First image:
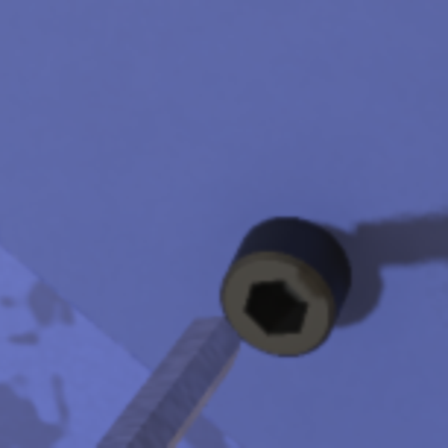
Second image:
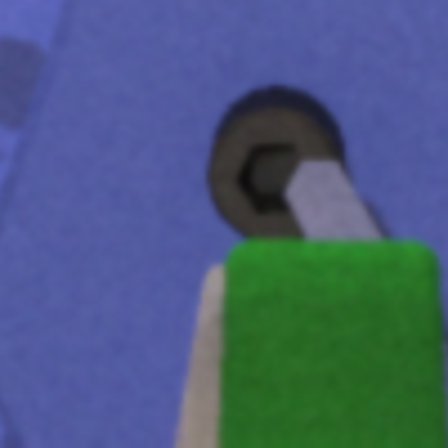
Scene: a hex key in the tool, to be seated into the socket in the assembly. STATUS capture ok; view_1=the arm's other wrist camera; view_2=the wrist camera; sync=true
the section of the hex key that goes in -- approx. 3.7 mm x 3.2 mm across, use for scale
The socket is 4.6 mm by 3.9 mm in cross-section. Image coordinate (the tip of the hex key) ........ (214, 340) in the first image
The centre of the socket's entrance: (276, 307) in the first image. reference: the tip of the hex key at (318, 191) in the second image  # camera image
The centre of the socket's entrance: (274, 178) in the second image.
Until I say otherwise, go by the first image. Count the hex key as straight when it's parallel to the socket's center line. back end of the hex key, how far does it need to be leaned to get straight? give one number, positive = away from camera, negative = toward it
+8°
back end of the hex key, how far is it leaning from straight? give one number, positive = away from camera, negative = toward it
-8°
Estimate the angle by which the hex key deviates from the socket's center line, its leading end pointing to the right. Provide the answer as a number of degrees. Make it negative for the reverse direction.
4
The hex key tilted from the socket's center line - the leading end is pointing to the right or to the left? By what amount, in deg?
Right, 4°
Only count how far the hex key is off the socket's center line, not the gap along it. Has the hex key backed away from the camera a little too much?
No
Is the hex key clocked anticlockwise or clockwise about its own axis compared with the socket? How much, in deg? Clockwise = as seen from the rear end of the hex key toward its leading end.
Clockwise, 3°
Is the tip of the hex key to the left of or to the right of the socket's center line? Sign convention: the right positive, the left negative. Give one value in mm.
-2.5
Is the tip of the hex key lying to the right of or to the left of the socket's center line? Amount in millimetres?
Left, 2.5 mm
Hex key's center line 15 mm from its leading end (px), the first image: (146, 433)
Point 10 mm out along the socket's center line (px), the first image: (239, 386)
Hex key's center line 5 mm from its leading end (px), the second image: (330, 212)
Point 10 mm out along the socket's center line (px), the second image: (267, 231)
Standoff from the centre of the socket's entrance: 10.6 mm
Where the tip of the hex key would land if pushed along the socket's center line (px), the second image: (323, 137)
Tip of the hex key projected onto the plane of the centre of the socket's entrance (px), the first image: (255, 259)
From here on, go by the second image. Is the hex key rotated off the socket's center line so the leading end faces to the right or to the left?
Left
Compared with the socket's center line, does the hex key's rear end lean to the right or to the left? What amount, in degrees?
Right, 8°
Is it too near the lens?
Yes
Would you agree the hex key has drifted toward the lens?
Yes
